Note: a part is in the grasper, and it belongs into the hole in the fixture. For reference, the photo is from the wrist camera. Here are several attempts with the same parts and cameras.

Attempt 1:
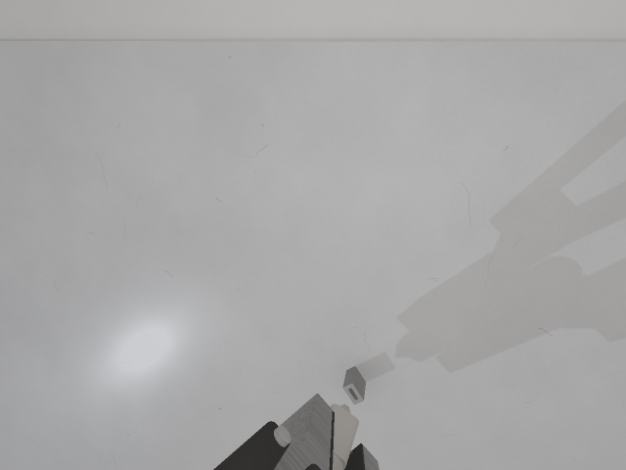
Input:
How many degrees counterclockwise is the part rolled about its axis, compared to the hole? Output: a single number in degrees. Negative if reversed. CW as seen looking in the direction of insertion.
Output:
29
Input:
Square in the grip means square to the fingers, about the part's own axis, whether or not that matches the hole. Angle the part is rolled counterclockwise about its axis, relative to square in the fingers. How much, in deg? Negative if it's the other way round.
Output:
19
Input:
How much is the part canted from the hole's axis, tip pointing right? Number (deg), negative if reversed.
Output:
7

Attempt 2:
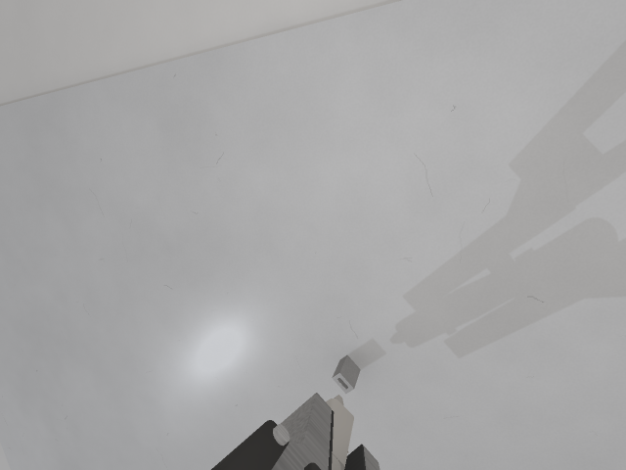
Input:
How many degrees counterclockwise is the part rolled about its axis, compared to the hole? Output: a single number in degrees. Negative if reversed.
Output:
0
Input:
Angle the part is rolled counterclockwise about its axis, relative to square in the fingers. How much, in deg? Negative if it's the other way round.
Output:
0
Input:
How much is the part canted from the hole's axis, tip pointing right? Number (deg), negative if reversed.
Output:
-5

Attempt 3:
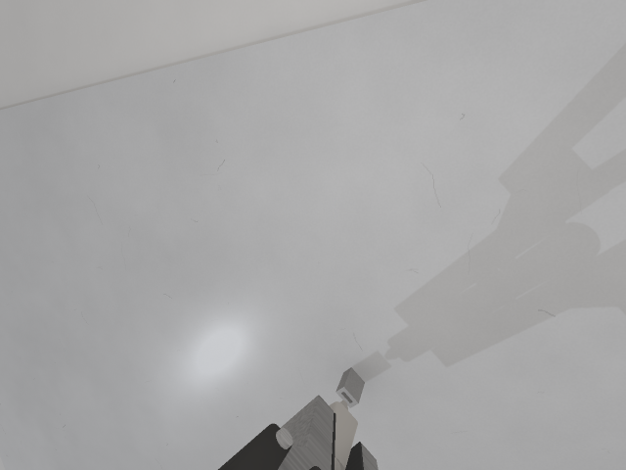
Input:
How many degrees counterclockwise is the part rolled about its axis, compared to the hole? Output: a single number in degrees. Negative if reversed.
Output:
0
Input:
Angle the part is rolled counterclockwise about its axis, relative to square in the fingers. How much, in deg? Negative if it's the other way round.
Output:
0
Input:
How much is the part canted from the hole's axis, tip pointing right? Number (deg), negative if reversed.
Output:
0
